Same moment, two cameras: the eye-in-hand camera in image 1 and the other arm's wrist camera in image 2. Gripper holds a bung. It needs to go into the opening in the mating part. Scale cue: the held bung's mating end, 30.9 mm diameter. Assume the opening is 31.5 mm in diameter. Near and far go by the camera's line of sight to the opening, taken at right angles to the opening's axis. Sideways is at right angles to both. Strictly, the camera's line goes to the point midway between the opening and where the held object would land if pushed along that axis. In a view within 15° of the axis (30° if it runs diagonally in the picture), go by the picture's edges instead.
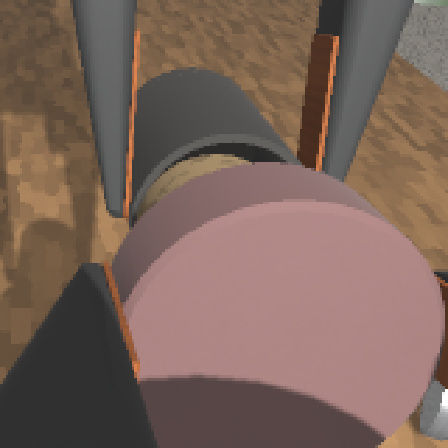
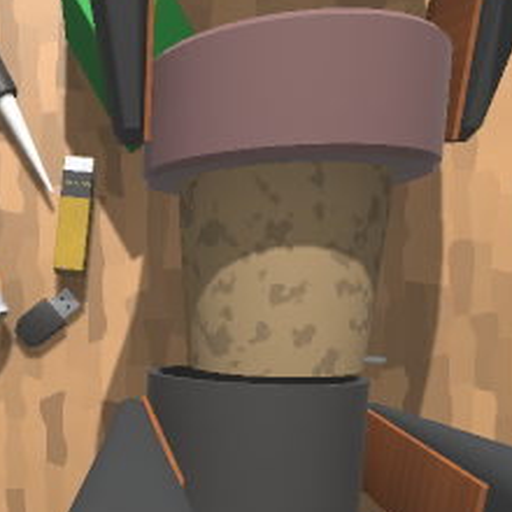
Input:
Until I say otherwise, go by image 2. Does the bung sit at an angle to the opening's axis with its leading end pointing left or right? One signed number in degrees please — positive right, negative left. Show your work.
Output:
Leading end at (272, 365)
30 mm back along its center line: (281, 173)
If it were straight, that would be at (284, 175)
The difference has a component of 2.5 px left
At about 6.74 px/mm, that's 2.5 / 6.74 = 0.4 mm
Its back end leans asin(0.4 / 30) = 1° that way, so its leading end points right
So: 1

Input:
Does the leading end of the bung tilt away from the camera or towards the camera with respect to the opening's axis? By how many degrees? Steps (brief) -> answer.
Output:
Leading end at (272, 365)
30 mm back along its center line: (281, 173)
If it were straight, that would be at (284, 175)
The difference has a component of 1.8 px towards the camera
At about 1.36 px/mm, that's 1.8 / 1.36 = 1.3 mm
Its back end leans asin(1.3 / 30) = 2° that way, so its leading end points away from the camera
So: away, 2°
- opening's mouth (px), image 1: (224, 223)
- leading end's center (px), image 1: (209, 225)
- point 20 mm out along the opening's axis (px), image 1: (246, 274)
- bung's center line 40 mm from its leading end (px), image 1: (268, 337)
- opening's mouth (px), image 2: (253, 373)
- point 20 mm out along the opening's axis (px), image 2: (261, 249)
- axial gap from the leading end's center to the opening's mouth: 1.4 mm
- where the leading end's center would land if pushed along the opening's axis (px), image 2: (271, 374)
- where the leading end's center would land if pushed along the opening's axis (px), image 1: (208, 222)
